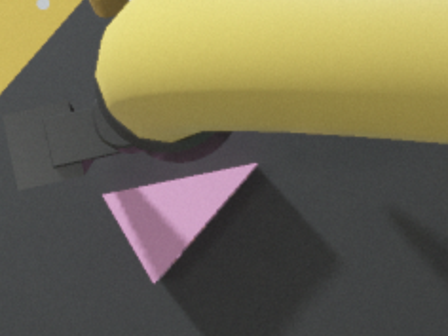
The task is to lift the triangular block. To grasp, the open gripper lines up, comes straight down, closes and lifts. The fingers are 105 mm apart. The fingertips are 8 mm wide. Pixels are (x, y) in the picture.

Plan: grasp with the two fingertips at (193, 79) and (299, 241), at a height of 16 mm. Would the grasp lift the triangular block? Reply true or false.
true
